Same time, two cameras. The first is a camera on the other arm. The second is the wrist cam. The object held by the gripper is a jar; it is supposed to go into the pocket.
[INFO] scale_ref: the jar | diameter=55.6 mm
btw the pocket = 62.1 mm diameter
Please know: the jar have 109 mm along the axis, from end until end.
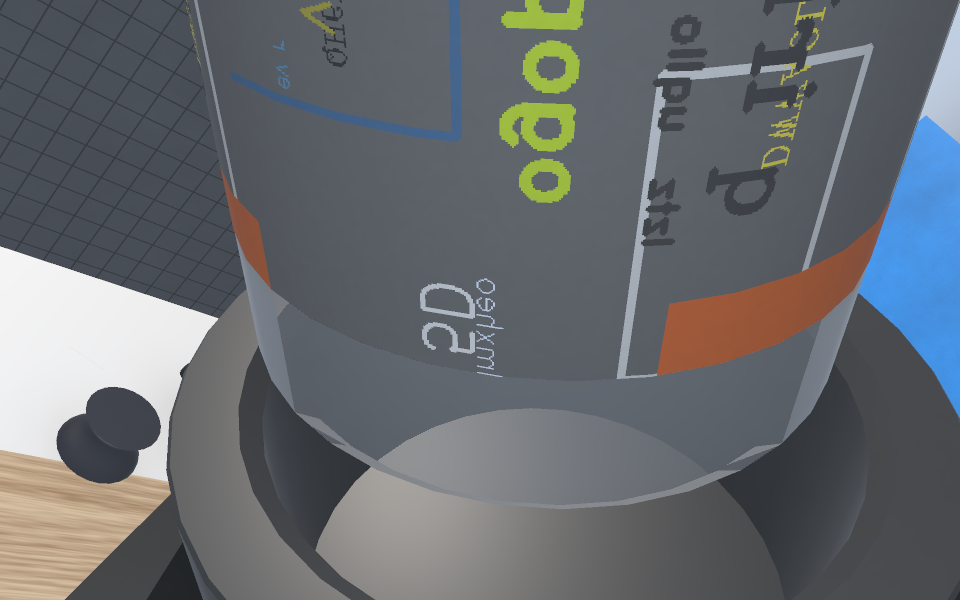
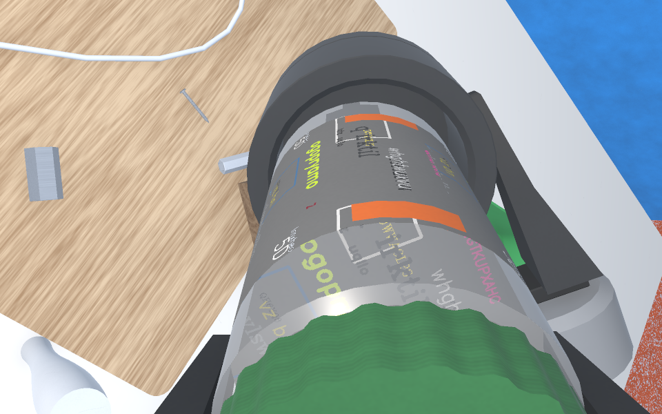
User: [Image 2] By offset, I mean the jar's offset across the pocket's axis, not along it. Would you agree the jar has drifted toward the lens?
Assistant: Yes
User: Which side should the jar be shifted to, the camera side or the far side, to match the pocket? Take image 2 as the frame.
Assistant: The far side, 1.1 mm.
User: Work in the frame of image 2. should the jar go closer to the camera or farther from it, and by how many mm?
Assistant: farther from the camera, 1.1 mm
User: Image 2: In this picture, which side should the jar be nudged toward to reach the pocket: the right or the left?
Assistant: It should be nudged toward the right.
